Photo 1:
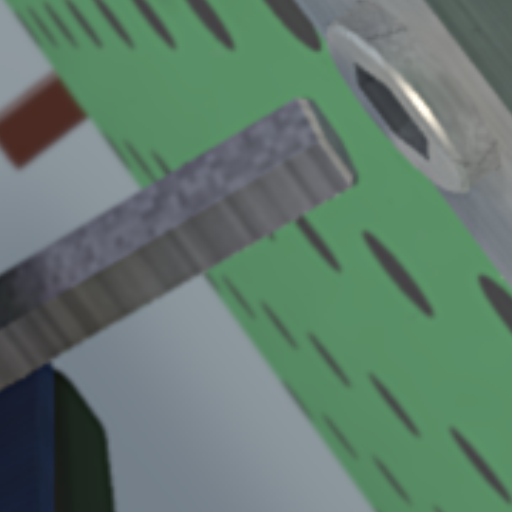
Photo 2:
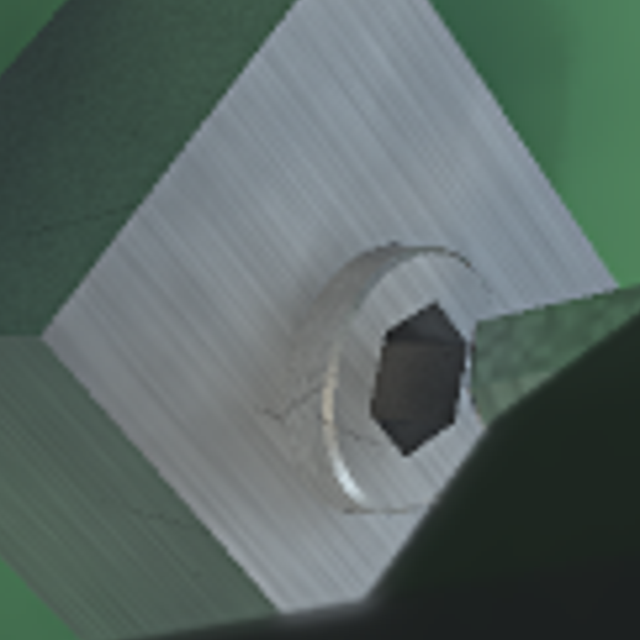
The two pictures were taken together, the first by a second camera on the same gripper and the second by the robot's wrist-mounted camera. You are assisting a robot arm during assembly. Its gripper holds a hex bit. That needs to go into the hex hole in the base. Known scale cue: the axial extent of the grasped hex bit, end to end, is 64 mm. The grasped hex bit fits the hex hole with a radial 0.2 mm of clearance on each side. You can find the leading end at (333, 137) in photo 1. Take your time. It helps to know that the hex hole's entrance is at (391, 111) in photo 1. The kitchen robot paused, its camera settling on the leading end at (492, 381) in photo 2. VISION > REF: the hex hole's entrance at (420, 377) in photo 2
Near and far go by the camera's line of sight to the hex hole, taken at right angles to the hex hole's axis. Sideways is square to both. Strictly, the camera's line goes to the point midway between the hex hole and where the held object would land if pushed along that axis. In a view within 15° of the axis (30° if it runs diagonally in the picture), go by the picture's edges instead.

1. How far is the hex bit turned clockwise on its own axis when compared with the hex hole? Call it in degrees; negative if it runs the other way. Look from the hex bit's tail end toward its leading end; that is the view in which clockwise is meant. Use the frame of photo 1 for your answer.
17
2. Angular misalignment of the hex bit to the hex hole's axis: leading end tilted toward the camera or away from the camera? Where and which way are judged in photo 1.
Toward
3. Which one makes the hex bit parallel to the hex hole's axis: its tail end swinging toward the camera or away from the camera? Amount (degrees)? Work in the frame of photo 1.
Toward, 18°
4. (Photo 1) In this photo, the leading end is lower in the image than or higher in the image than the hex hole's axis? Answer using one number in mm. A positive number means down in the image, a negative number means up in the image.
-1
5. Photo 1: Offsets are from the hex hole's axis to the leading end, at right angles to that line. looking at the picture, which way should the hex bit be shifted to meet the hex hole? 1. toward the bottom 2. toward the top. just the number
1
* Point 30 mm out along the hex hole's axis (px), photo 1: (57, 373)
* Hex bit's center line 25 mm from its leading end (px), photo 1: (46, 305)
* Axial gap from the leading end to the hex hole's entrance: 4 mm
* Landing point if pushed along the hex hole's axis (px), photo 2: (433, 379)
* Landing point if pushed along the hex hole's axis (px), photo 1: (380, 100)
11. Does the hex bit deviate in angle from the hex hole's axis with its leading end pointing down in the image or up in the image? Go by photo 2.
Down
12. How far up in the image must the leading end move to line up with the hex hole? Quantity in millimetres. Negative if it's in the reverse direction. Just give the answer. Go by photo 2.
0
